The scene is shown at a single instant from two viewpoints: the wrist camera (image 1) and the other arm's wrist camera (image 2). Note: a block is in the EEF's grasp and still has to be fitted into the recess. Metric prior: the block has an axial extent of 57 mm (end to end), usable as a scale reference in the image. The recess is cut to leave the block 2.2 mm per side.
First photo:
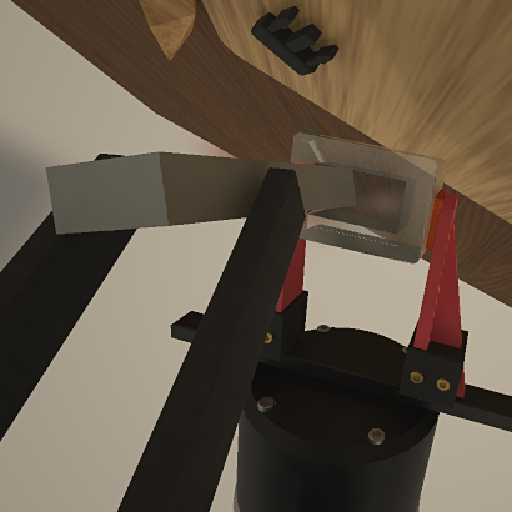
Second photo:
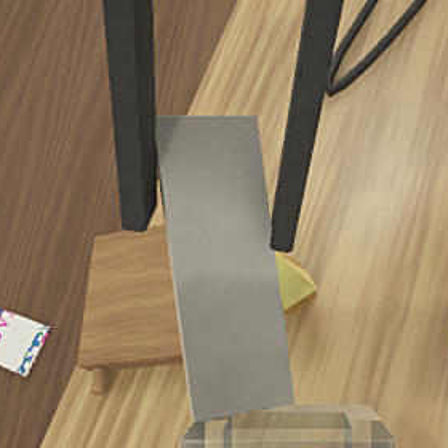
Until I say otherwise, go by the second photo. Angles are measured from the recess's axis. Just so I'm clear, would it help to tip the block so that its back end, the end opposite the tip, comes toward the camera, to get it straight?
Yes

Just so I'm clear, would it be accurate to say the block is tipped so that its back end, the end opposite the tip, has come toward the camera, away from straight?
No
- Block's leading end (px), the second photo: [241, 408]
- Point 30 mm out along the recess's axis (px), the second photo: [287, 270]
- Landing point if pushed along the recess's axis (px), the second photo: [242, 419]

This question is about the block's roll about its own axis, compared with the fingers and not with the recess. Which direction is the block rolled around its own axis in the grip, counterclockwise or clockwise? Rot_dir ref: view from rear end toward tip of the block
Counterclockwise

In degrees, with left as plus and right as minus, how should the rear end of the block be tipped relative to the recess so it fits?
-7°
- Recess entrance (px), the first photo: [355, 198]
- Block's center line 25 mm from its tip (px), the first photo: [257, 191]

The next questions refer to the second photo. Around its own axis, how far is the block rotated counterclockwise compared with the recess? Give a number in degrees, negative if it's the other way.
17
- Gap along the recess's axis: 0.22 cm
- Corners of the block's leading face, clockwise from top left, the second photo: [190, 414], [282, 396], [295, 403], [194, 422]
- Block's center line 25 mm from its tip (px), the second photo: [225, 286]
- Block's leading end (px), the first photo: [318, 190]
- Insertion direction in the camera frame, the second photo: [0.00, 1.00, 0.04]
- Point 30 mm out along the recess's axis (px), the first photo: [310, 210]
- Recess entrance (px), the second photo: [287, 419]

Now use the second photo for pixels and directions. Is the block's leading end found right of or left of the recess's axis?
Left

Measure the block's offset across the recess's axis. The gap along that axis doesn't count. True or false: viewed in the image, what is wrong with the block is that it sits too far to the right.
False

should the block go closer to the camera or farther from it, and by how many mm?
closer to the camera, 0.7 mm

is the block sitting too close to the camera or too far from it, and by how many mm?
too far from the camera, 0.7 mm
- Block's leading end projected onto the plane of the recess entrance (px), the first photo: [321, 189]

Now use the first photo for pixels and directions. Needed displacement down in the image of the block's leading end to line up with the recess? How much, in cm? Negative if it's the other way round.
0.39

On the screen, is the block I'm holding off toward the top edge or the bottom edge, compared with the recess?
top

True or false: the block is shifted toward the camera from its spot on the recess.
False
